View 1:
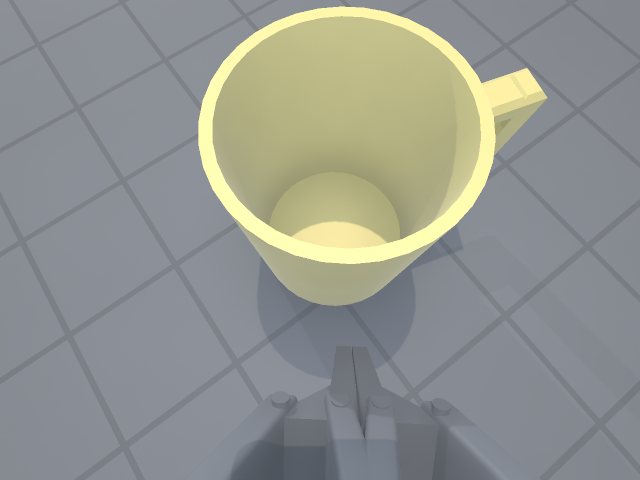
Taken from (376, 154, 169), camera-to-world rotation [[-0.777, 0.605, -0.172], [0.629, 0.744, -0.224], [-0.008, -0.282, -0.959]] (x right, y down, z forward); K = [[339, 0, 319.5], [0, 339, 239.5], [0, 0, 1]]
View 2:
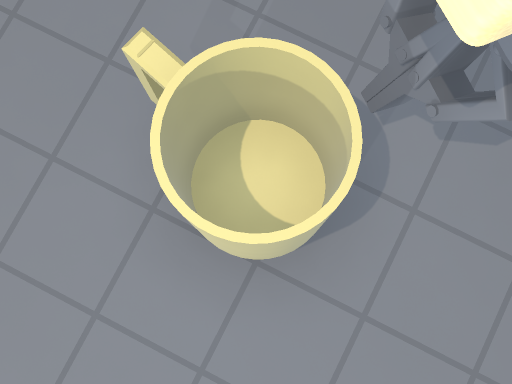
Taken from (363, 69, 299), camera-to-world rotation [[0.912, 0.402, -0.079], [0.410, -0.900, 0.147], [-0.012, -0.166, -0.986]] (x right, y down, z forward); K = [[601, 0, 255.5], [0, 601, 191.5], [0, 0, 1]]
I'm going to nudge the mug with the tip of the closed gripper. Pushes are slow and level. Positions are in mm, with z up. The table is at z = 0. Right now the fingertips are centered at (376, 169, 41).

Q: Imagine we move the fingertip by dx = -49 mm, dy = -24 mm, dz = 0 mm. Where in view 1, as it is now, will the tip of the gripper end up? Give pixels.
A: (404, 239)

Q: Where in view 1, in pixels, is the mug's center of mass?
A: (351, 197)

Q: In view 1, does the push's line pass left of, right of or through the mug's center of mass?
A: Right of it

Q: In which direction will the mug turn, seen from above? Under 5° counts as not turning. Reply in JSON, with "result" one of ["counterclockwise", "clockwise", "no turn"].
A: {"result": "counterclockwise"}

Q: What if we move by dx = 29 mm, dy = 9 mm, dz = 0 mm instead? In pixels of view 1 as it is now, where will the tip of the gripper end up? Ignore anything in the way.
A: (300, 454)

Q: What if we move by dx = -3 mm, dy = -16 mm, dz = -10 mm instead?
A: (328, 333)

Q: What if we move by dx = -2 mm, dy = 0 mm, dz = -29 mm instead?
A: (349, 364)

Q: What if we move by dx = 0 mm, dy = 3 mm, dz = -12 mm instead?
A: (352, 376)
